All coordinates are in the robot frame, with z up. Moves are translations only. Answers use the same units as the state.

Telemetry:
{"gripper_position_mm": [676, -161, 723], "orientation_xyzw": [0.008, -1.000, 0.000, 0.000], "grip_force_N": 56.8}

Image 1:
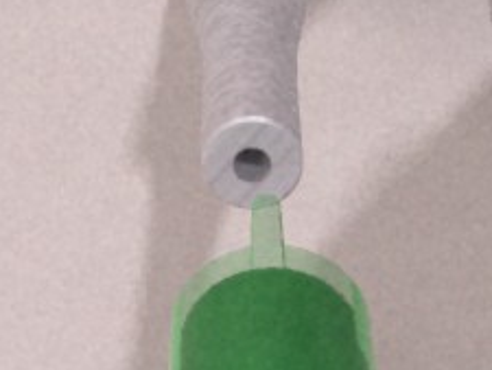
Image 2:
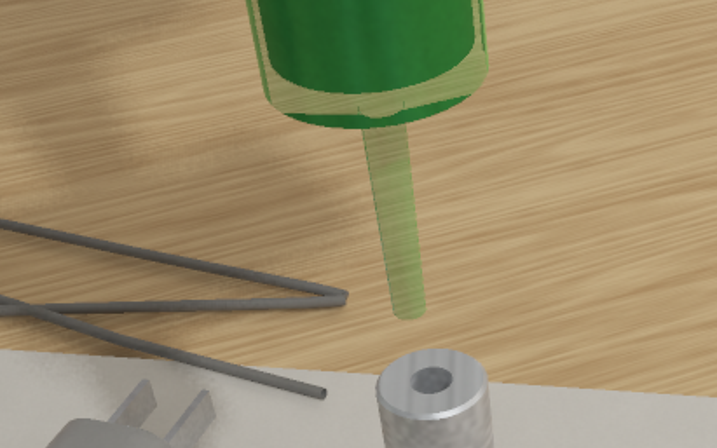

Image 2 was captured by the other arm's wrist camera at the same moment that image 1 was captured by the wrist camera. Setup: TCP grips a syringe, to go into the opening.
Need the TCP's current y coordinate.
-161 mm
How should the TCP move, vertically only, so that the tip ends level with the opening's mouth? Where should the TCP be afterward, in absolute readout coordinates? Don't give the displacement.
[676, -161, 714]
